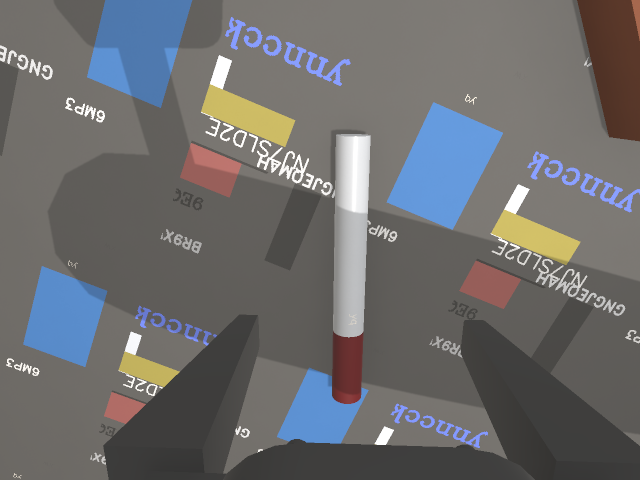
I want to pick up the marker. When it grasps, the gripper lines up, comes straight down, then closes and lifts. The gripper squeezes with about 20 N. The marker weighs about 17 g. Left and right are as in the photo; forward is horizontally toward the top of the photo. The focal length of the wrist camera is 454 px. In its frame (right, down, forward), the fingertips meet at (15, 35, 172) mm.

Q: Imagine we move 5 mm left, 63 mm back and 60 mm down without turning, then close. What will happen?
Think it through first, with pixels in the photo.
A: Open fingertips: (273, 380) and (413, 384)
Their height above the table: 8 mm
Way in: clear.
The fingers overlap it by 8 mm from their tips.
Width at the pads: 15 mm
Once gripped, the pads press on it head-on.
Weight: about 17 g
Center of mass: (349, 277), 62 mm horizontally from the middle of where it's gripped
The pads can hold that.
Answer: It's held firmly, and lifts cleanly.

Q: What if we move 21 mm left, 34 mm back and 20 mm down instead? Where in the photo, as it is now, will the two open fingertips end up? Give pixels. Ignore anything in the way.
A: (223, 377) and (395, 382)

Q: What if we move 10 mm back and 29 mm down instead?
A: (270, 320) and (443, 324)
